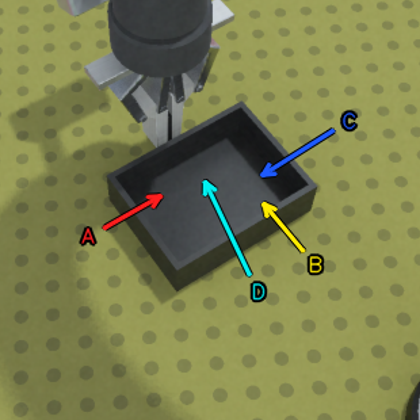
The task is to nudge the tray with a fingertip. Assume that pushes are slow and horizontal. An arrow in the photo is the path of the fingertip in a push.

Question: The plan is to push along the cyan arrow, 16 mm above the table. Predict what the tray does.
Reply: It slides along with almost no turn.
